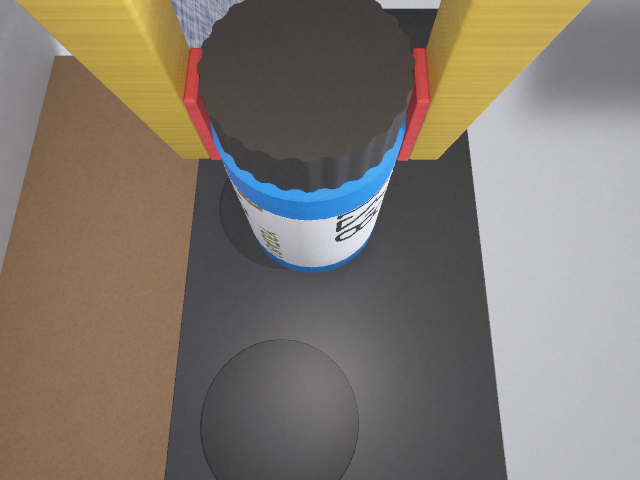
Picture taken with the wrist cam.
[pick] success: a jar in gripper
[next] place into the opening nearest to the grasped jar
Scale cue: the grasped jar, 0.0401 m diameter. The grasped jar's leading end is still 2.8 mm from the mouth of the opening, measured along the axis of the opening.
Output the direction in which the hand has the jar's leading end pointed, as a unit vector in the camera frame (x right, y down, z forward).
[0.01, 0.32, 0.95]
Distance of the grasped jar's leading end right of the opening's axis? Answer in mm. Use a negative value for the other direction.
8
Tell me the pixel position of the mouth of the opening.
[286, 203]
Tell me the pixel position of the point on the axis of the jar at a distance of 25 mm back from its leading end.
[311, 181]
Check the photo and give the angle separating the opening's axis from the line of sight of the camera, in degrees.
23
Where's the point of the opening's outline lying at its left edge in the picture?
[219, 211]
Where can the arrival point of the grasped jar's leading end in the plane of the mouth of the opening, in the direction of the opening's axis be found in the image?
[313, 218]
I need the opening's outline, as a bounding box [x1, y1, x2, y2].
[219, 144, 354, 268]
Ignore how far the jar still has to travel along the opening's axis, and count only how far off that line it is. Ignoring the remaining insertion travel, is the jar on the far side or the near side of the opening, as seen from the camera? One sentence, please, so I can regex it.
It is on the near side.
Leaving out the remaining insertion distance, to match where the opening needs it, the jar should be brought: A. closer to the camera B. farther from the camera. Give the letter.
B
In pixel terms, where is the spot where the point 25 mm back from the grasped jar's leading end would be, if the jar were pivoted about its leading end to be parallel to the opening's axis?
[311, 181]
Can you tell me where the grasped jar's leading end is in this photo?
[313, 215]
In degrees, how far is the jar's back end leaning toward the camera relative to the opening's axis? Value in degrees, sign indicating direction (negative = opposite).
0
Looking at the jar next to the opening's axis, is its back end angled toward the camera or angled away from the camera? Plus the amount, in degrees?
0 deg
